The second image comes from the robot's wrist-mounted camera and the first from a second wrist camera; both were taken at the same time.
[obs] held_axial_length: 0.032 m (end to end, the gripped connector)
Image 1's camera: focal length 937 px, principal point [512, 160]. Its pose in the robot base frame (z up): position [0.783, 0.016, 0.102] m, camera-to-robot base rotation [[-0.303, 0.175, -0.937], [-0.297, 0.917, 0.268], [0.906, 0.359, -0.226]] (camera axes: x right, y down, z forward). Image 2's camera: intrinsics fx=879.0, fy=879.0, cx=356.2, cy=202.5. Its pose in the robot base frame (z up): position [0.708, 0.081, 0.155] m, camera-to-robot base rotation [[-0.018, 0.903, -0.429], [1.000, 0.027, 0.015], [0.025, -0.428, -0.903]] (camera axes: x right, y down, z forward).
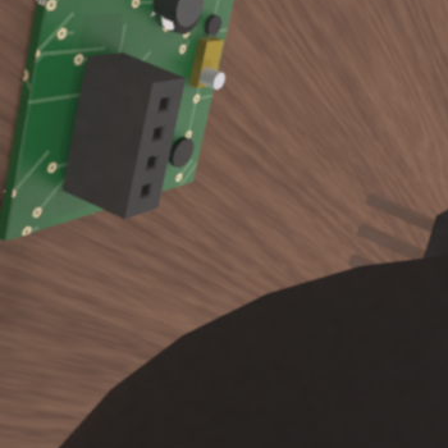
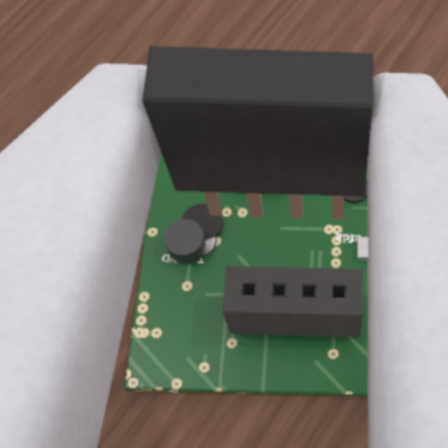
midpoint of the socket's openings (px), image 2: [293, 290]
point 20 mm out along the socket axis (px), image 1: [259, 193]
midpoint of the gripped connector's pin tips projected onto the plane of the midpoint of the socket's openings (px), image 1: [140, 150]

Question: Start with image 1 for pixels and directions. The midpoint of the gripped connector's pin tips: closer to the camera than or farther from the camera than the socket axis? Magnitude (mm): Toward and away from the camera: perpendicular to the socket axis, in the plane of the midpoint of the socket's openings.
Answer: closer, 3.4 mm

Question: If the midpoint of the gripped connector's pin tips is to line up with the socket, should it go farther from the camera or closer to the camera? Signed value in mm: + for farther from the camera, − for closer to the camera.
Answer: 3.4
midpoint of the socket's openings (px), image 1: [155, 148]
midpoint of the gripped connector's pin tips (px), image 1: [355, 244]
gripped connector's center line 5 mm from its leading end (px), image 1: [384, 257]
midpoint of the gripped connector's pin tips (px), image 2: [277, 211]

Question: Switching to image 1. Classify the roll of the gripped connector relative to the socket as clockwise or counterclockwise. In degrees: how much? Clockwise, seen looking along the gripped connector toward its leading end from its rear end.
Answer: 0°

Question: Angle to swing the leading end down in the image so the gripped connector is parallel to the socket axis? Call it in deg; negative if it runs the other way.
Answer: 1

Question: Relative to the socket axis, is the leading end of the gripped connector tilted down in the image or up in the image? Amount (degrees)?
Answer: up, 1°
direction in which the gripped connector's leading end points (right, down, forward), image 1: [-0.90, -0.37, 0.24]
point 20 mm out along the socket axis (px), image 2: [288, 244]
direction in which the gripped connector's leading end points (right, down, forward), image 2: [-0.03, 0.41, 0.91]
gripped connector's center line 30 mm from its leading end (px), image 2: [260, 85]
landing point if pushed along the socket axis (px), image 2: [290, 310]
